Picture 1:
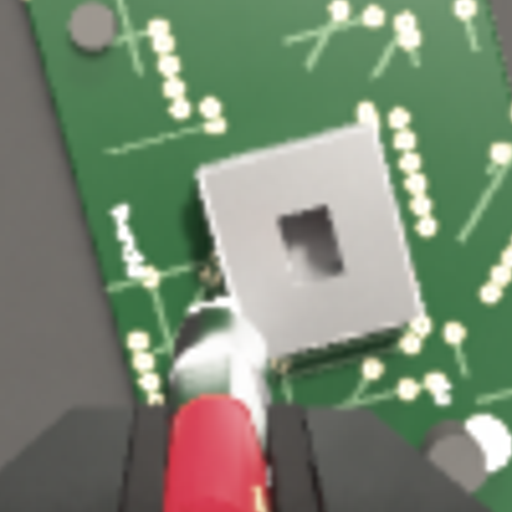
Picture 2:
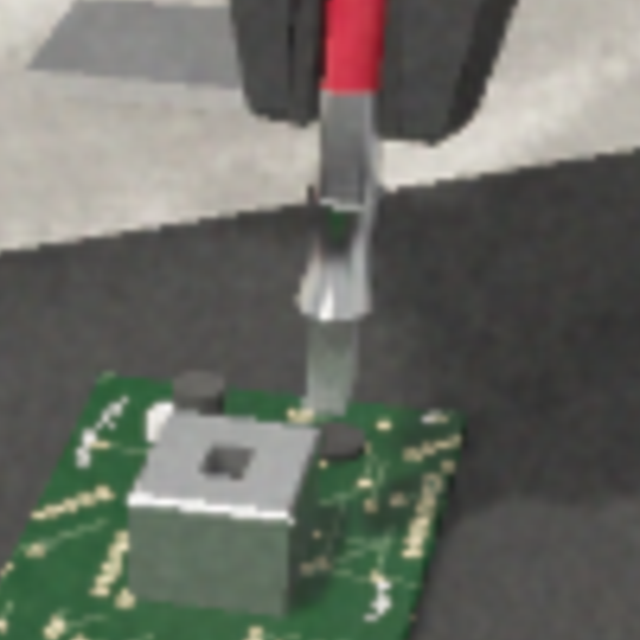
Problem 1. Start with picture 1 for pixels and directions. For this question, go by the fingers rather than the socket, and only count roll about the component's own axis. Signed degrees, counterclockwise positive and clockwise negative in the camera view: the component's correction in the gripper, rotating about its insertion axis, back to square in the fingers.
-17°

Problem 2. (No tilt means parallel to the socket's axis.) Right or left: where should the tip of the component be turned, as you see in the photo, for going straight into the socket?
right

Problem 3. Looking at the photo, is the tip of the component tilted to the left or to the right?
To the left.

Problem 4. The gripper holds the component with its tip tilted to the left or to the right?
The tip is tilted to the left.

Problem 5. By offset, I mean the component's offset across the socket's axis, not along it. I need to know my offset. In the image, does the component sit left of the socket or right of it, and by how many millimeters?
Left of it, 7.4 mm

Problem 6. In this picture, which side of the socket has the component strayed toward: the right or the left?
It has strayed toward the left.

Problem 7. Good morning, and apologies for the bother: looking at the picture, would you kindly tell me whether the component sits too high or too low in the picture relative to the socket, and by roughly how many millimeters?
Too low, by 6.7 mm

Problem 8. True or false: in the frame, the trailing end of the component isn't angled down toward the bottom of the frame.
False

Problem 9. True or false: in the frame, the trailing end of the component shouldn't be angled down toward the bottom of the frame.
True

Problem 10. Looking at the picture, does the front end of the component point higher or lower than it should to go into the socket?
higher
